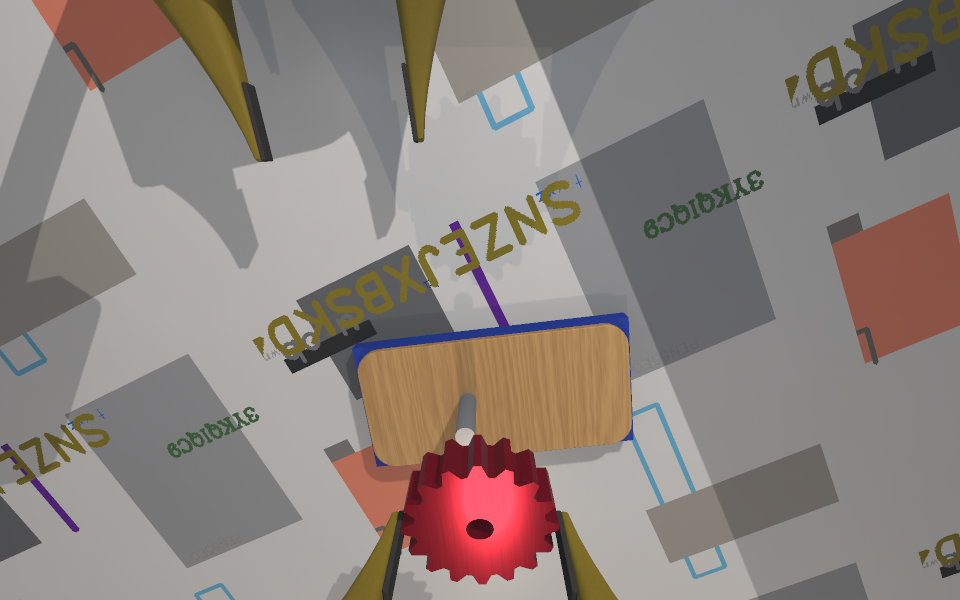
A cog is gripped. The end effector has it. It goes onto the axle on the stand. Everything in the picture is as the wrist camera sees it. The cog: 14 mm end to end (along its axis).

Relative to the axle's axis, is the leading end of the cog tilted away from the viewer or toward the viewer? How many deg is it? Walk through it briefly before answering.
Leading end at (480, 493)
10 mm back along its center line: (480, 517)
If it were straight, that would be at (479, 515)
The difference has a component of 2.9 px away from the viewer
At about 2.67 px/mm, that's 2.9 / 2.67 = 1.1 mm
Its back end leans asin(1.1 / 10) = 6° that way, so its leading end points toward the viewer
Answer: 6 degrees toward

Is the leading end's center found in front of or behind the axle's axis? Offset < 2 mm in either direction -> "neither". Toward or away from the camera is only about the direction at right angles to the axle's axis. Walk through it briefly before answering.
Leading end at (480, 493), axle at (465, 436)
Gap along the axis ≈ 32.1 mm
Pushed straight on, it lands at (480, 439)
Its miss has a component of 2.2 px away from the viewer
Scale that way ≈ 2.17 px/mm
Offset = 2.2 / 2.17 = 1.0 mm
Answer: neither
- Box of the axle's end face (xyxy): [455, 427, 475, 445]
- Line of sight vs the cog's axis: 45 degrees
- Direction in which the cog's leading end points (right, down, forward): [0.00, -0.35, 0.93]
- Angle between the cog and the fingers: 0 degrees
